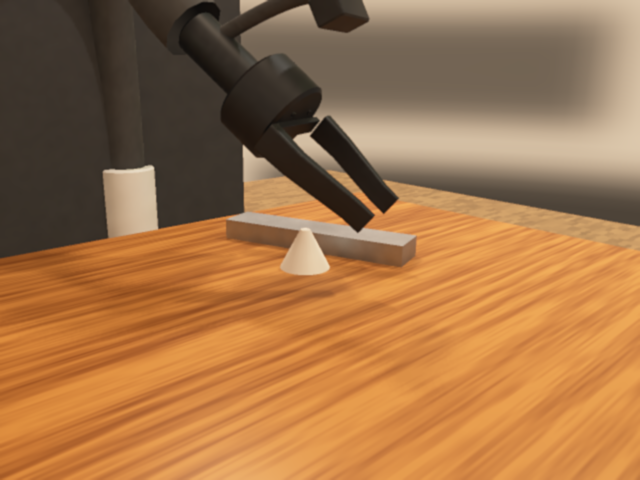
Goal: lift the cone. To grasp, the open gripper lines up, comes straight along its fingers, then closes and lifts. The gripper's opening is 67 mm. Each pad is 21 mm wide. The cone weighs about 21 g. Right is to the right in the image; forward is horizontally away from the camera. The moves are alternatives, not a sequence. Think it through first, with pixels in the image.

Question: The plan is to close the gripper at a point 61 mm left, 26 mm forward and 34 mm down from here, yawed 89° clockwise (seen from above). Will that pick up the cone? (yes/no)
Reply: Open fingertips: (277, 238) and (343, 246)
Their height above the table: 21 mm
Way in: clear.
The fingers overlap it by 4 mm from their tips.
They meet a corner or a slope.
That's too steep for friction to hold.
Answer: no

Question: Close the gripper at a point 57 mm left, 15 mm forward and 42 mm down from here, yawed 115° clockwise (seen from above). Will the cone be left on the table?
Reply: Open fingertips: (289, 246) and (339, 263)
Their height above the table: 13 mm
Way in: clear.
The fingers overlap it by 13 mm from their tips.
They meet a corner or a slope.
That's too steep for friction to hold.
Answer: Yes.

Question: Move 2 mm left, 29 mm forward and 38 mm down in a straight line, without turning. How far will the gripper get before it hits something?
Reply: Path of the gripper's tip: (379, 214) to (372, 246)
Height above the table: 55 mm to 17 mm
After 33 mm, a finger hits the solid steel bar at (378, 235).
Answer: About 33 mm

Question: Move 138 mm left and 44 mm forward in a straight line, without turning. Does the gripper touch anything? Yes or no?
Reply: Path of the gripper's tip: (379, 214) to (228, 201)
Height above the table: 55 mm to 55 mm
Nothing is in the way.
Answer: No
